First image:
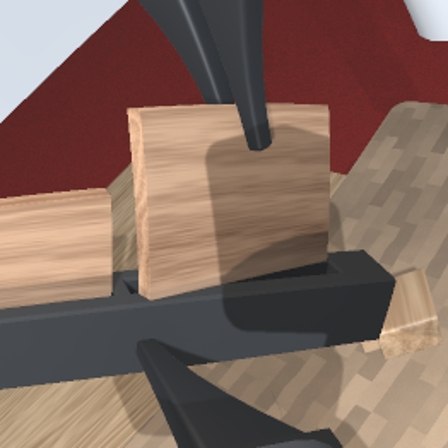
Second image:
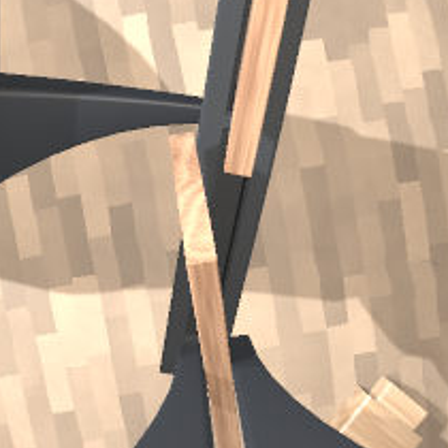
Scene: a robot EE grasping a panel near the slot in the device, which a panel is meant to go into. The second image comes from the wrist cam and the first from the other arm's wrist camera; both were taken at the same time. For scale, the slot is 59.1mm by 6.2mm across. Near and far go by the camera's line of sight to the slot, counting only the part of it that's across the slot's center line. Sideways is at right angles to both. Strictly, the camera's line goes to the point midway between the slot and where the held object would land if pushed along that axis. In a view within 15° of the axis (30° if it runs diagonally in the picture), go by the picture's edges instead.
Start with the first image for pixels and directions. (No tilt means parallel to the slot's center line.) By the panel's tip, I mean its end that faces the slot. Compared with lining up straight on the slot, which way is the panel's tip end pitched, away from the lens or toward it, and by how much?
Toward the lens, 11°

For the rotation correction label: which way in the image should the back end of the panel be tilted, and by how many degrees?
Right, 6°

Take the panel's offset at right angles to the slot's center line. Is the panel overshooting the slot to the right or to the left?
right

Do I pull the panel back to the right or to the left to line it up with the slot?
left

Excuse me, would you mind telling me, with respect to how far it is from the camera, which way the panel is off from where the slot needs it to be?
Too near the camera
